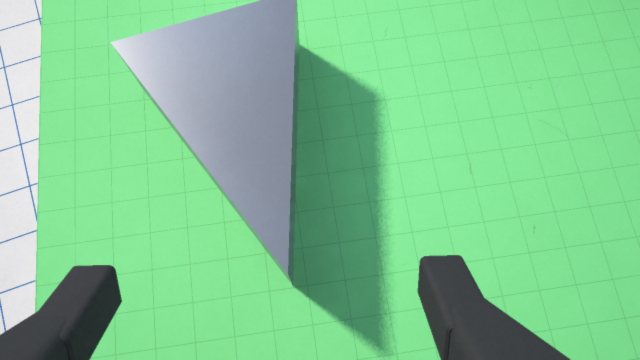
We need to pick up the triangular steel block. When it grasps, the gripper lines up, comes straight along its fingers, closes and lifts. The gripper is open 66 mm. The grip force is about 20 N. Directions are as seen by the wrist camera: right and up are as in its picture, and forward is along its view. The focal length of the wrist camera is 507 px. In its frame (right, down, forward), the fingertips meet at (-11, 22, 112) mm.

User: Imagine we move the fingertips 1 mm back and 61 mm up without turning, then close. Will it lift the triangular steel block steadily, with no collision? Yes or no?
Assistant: No
